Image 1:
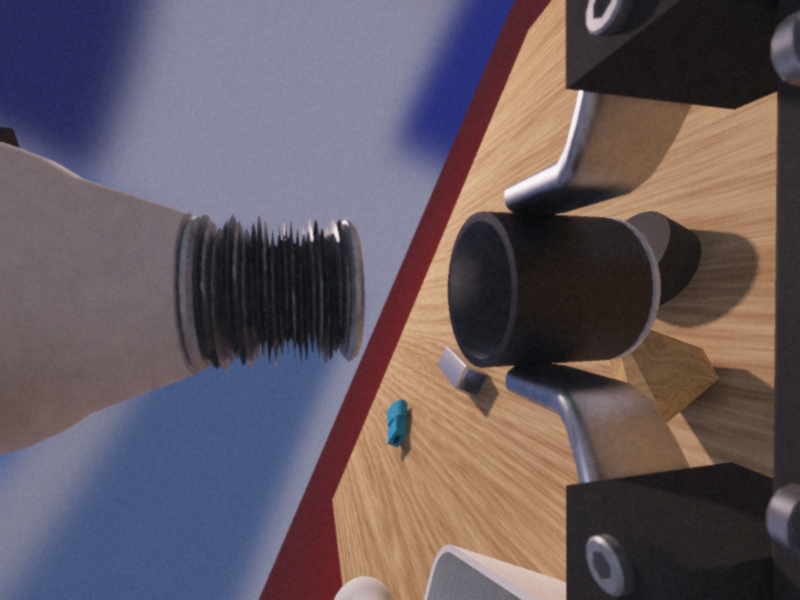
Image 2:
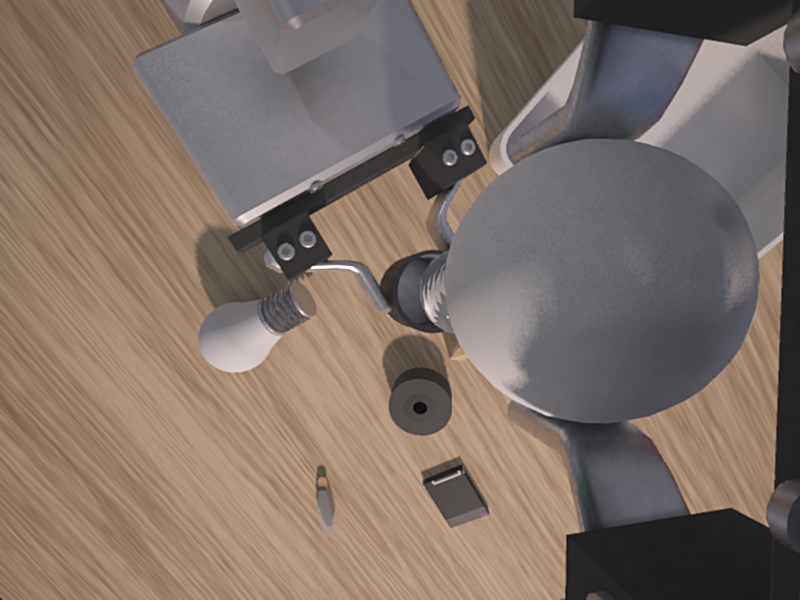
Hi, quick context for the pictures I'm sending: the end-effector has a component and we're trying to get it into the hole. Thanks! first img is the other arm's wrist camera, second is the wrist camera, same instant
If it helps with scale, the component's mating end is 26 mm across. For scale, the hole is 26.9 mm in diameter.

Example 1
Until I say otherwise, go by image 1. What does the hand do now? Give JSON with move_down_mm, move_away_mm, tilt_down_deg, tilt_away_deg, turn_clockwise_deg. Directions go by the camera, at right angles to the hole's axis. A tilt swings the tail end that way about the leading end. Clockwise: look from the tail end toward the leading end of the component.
{"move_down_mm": 0.0, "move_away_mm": 0.0, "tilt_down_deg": -1, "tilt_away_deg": 1, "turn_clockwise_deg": 0}
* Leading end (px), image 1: [352, 290]
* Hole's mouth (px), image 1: [475, 290]
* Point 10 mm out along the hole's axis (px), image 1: [427, 290]
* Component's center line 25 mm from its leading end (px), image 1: [201, 293]
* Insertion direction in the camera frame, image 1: [0.97, -0.01, 0.25]
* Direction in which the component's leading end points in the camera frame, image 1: [0.96, -0.03, 0.27]
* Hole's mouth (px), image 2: [434, 291]
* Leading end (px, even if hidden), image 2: [459, 291]
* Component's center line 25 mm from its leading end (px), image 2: [497, 288]
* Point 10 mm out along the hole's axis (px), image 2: [443, 291]
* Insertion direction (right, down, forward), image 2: [-0.23, -0.02, 0.97]
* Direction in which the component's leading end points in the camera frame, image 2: [-0.23, 0.01, 0.97]
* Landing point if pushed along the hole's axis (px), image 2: [434, 291]
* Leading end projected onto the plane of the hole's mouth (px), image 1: [475, 289]
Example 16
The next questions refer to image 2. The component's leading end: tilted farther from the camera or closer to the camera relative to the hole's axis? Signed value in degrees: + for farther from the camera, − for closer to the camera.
0
